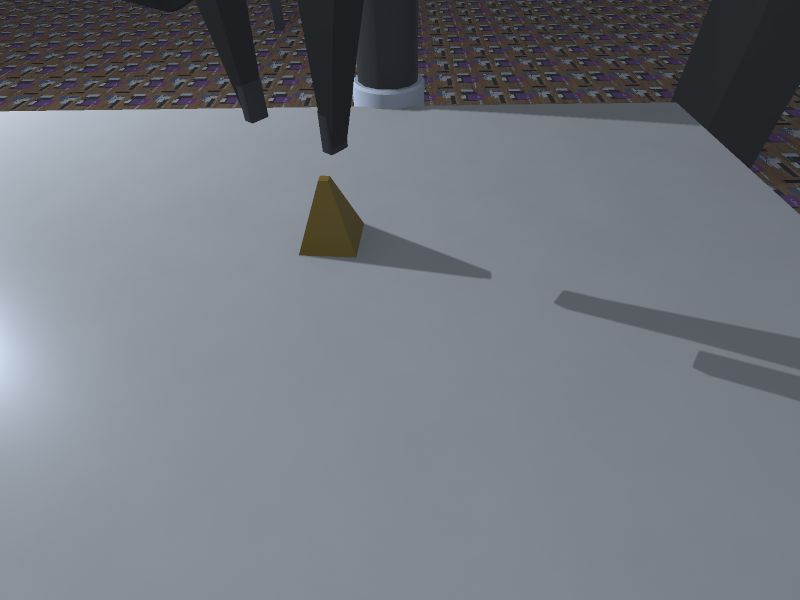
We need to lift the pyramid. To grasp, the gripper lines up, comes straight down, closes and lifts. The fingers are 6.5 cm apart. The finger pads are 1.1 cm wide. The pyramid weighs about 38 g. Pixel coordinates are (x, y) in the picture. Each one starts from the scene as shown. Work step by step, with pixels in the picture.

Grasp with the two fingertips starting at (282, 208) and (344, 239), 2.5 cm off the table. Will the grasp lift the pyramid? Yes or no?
Way in: clear.
The fingers overlap it by 1.4 cm from their tips.
They meet a corner or a slope.
That's too steep for friction to hold.
Answer: No

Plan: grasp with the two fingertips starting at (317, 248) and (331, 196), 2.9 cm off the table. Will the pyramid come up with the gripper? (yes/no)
Way in: clear.
The fingers overlap it by 2.5 cm from their tips.
Width at the pads: 2.4 cm
Once gripped, the pads press on it about 20° from head-on.
Weight: about 38 g
Center of mass: (330, 222), 0.0 cm horizontally from the middle of where it's gripped
The pads can hold that.
Answer: yes

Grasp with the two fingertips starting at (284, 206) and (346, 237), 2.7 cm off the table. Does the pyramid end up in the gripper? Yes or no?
Way in: clear.
The fingers overlap it by 1.5 cm from their tips.
They meet a corner or a slope.
That's too steep for friction to hold.
Answer: No

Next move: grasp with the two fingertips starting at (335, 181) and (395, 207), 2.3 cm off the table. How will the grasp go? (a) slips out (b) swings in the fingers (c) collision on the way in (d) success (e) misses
Way in: clear.
Between the pads: nothing. They close 1.3 cm to the side of it.
Answer: e

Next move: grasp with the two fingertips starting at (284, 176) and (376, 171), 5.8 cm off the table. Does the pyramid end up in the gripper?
Way in: clear.
Between the pads: nothing. They close 0.4 cm short of it.
Answer: No
